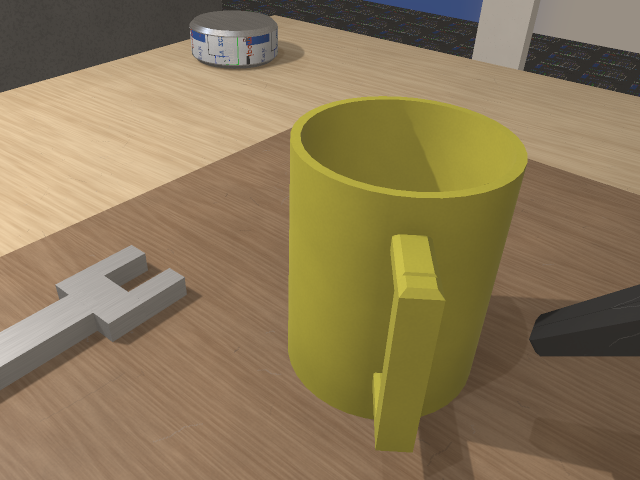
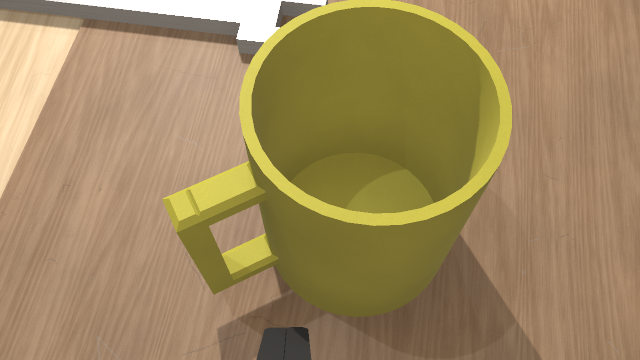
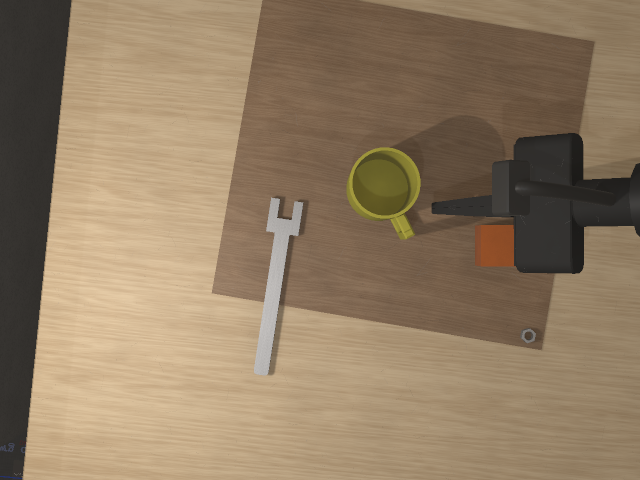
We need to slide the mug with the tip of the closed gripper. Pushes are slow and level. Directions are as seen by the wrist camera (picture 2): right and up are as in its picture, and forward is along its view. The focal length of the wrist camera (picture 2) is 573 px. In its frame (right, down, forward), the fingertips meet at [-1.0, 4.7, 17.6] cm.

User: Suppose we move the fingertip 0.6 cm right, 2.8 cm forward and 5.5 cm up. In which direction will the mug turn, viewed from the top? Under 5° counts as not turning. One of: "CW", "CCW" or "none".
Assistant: CW
